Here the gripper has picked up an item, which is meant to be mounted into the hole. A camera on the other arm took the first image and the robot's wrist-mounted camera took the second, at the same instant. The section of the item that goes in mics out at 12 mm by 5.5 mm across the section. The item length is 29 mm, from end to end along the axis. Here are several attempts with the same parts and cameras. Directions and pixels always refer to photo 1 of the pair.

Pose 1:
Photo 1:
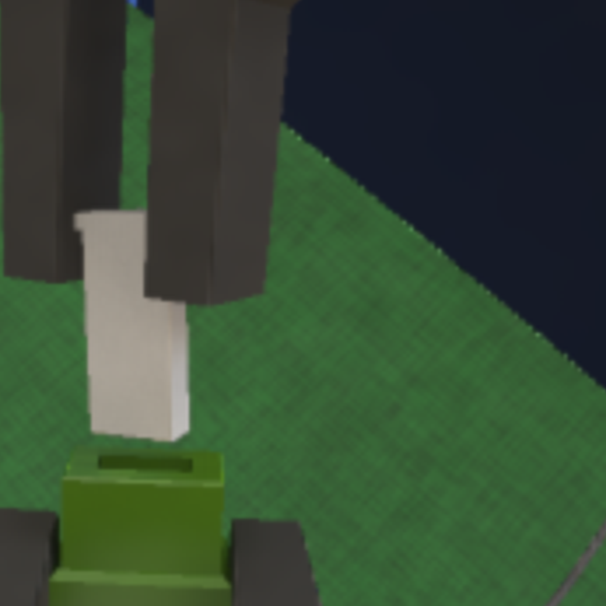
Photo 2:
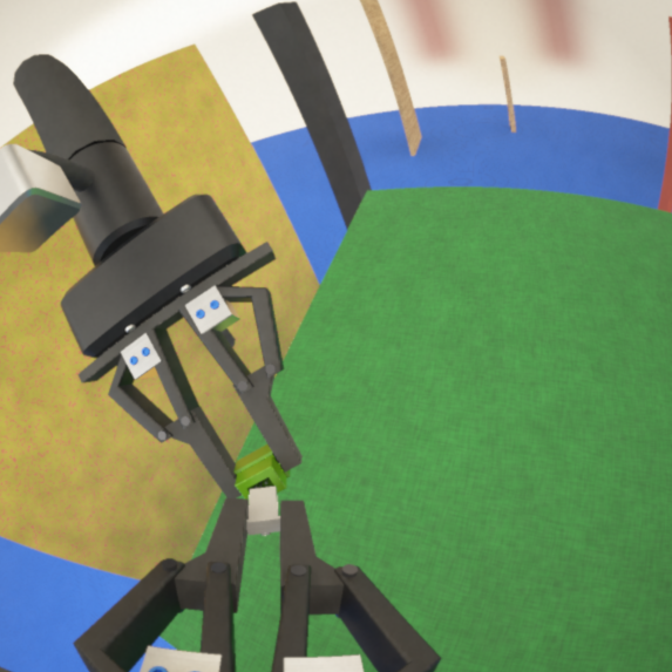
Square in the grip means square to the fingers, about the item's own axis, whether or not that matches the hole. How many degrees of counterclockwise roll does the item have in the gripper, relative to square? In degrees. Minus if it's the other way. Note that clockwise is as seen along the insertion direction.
8.7
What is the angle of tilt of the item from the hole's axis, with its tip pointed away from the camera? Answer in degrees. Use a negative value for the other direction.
0.0
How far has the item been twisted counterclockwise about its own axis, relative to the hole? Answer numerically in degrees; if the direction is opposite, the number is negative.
-24.0
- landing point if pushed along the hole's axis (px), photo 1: [139, 459]

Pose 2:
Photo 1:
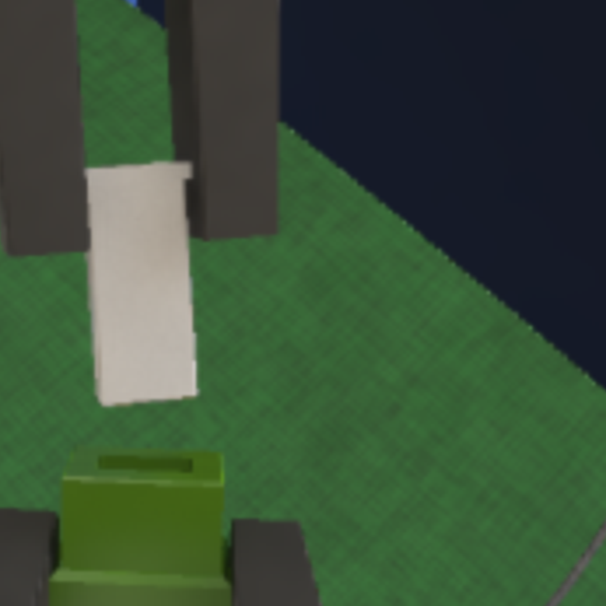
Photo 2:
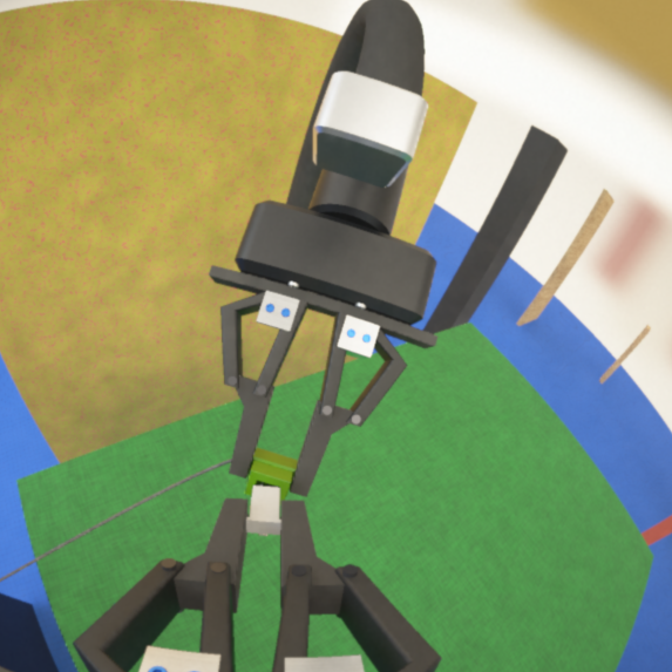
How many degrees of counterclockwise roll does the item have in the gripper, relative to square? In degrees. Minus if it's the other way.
-3.4
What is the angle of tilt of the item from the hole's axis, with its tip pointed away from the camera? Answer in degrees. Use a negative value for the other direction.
-1.1
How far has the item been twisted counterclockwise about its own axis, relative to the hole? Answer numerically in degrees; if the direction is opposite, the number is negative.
11.5
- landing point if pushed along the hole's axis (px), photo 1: [144, 471]

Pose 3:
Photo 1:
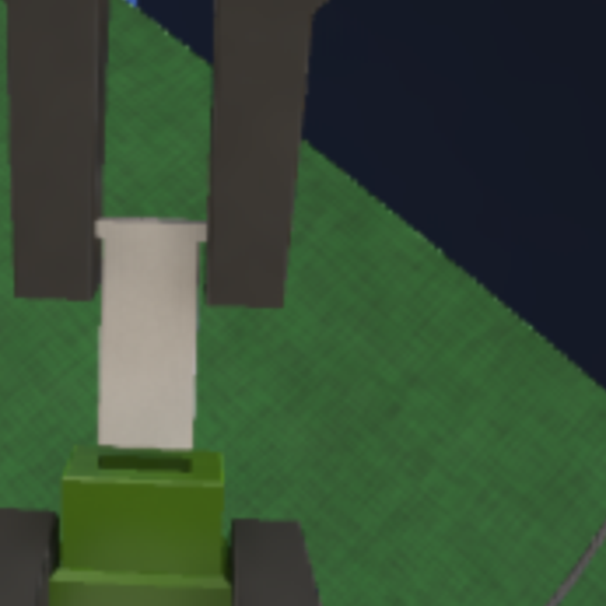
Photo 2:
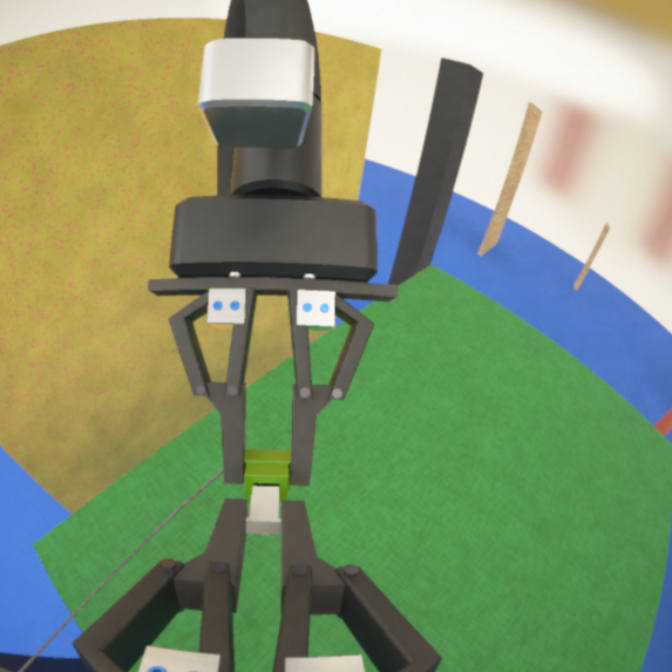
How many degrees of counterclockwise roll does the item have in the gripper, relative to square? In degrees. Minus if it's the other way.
0.0
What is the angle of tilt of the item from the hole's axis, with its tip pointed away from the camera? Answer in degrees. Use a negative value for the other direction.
0.0
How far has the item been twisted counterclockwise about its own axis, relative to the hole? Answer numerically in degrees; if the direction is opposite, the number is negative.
0.0
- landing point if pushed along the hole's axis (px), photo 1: [145, 463]

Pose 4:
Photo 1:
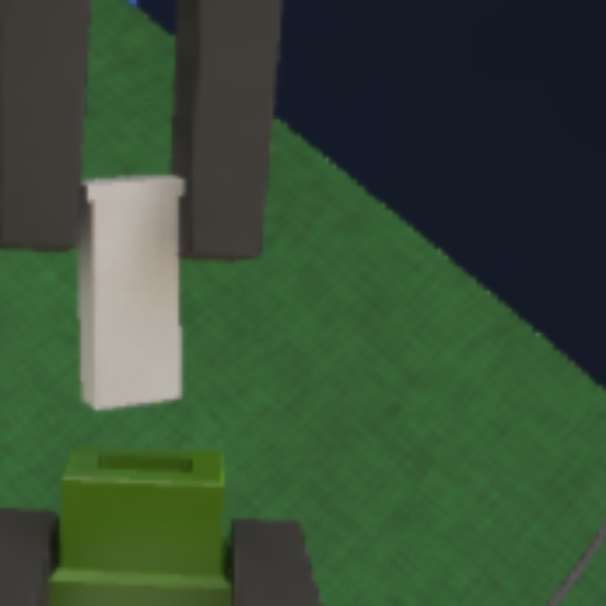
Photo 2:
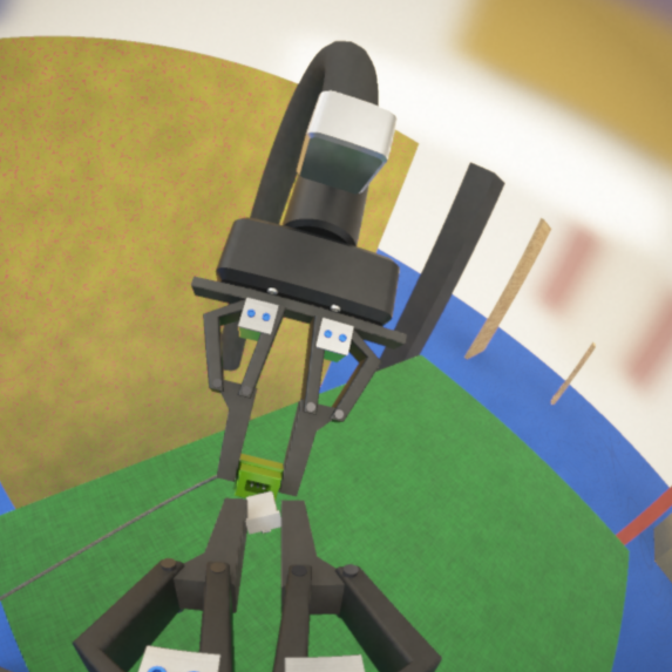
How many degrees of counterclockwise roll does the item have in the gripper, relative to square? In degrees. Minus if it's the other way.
14.3
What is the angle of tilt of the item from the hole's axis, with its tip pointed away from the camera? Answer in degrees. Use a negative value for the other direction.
1.6
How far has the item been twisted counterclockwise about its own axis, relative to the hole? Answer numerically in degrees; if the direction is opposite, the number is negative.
27.2
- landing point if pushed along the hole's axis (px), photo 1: [129, 456]

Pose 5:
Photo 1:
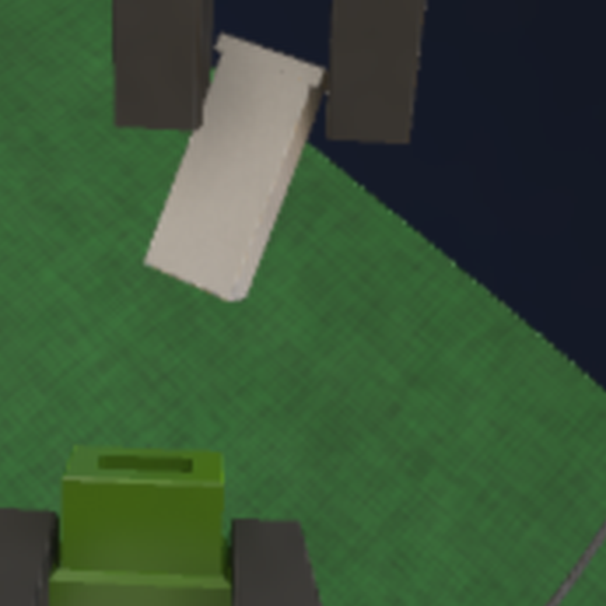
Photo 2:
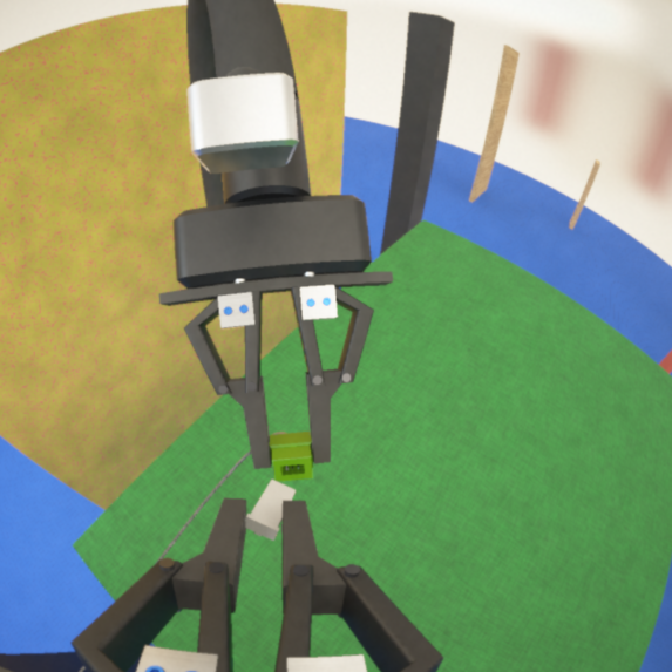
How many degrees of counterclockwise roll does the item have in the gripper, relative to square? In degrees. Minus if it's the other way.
-16.3
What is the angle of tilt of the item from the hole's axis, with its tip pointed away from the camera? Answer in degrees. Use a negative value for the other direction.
1.4
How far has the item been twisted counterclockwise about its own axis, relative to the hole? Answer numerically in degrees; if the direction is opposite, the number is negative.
-23.5
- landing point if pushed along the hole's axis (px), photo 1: [186, 479]
